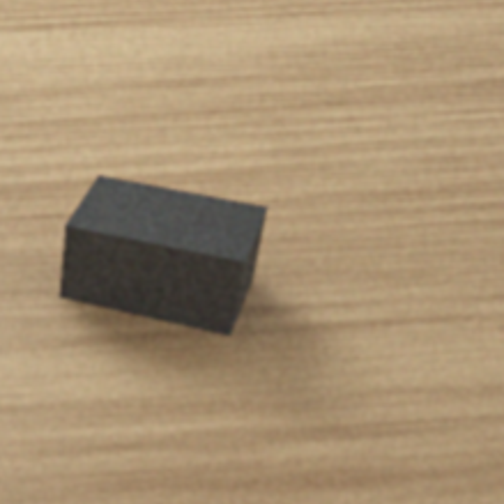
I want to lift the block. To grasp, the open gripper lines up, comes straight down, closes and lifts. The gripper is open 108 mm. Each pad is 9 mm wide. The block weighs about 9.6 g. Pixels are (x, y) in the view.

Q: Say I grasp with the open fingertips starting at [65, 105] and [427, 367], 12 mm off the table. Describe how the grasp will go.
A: It slips out as the fingers close.
